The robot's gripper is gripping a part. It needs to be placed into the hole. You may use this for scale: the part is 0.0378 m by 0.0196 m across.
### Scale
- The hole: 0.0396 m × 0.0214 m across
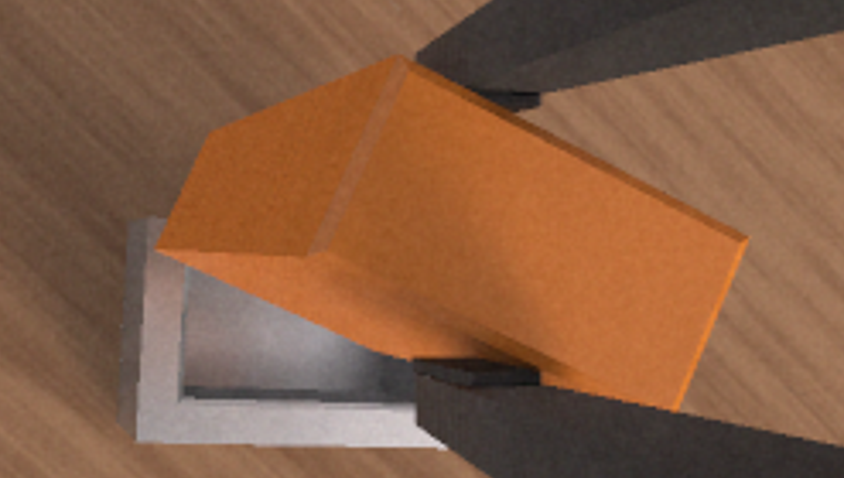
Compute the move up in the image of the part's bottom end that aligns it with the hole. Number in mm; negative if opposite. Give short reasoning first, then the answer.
Tip at [291, 243], hole at [309, 336]
Gap along the axis ≈ 11.0 mm
Pushed straight in, it lands at [277, 243]
Its miss has a component of 92.7 px up in the image
Scale that way ≈ 6.16 px/mm
Offset = 92.7 / 6.16 = 15.0 mm
Answer: -15.0
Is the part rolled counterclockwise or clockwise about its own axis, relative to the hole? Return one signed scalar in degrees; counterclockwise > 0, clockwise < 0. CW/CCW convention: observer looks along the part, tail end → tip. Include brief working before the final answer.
Across its tip, its midline runs from [268, 293] to [314, 193]
Matched to the hole, that would run from [288, 298] to [294, 188]
So it's rolled about 22° clockwise
Answer: -22
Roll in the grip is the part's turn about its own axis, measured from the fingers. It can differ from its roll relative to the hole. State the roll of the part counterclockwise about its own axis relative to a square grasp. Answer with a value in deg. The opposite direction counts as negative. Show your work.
Across its tip, its midline runs from [268, 293] to [314, 193]
Square in the fingers, that would run from [291, 298] to [291, 188]
So it's rolled about 25° clockwise
Answer: -25
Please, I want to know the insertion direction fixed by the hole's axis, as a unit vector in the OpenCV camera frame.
[-0.30, 0.01, 0.95]
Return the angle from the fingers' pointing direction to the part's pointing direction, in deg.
0 degrees
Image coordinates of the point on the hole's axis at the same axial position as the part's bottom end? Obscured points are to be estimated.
[324, 340]
